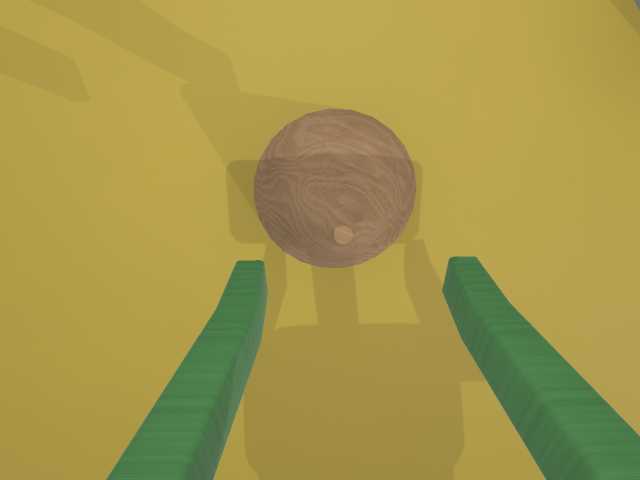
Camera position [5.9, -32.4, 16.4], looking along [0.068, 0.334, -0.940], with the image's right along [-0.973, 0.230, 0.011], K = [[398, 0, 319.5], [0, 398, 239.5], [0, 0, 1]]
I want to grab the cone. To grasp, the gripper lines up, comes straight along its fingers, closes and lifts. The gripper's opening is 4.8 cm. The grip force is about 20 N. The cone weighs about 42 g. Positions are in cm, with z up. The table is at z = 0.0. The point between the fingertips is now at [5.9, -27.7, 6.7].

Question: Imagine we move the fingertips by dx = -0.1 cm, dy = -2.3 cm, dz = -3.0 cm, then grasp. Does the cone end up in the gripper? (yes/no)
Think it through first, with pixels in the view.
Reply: Open fingertips: [259, 175] and [410, 172]
Their height above the table: 3.7 cm
Way in: clear.
The fingers overlap it by 1.2 cm from their tips.
They meet a corner or a slope.
That's too steep for friction to hold.
Answer: no

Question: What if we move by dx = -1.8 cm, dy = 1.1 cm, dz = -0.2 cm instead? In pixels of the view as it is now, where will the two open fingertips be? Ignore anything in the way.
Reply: [341, 295] and [513, 291]

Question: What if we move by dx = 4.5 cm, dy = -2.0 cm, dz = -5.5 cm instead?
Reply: [157, 196] and [281, 194]

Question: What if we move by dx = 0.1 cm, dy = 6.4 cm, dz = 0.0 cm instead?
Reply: [318, 453] and [467, 450]
